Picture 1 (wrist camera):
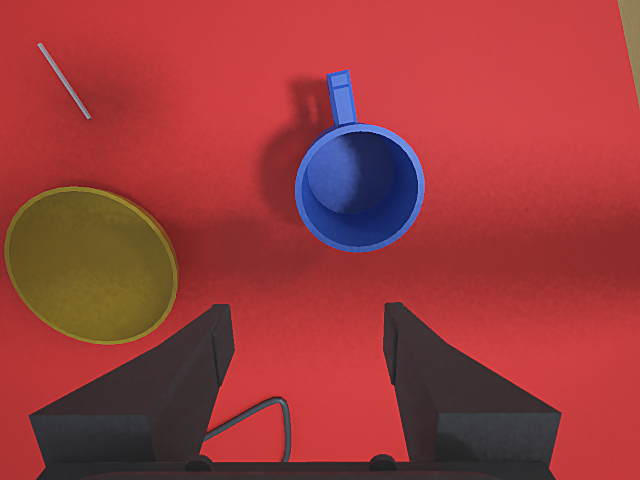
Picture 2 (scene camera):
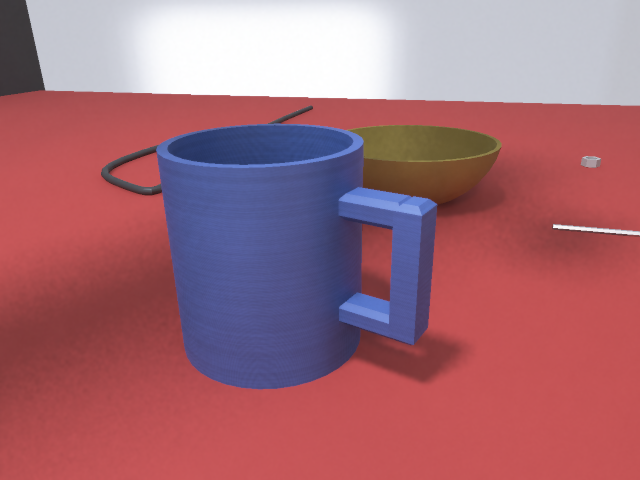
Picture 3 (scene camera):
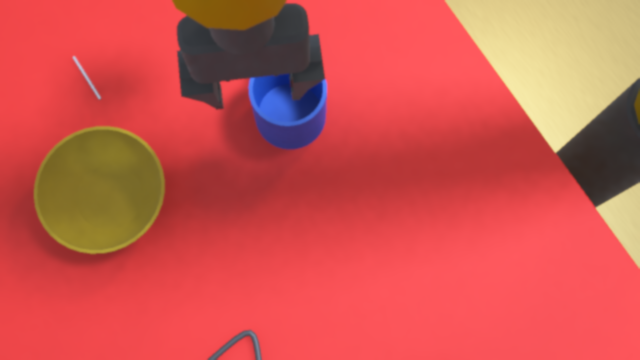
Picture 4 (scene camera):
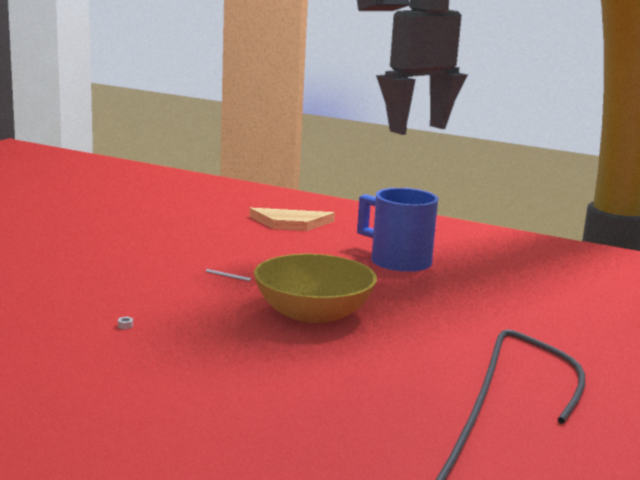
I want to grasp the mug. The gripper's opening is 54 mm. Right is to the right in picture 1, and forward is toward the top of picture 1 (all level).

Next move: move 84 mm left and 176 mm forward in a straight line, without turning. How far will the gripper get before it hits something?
All the way
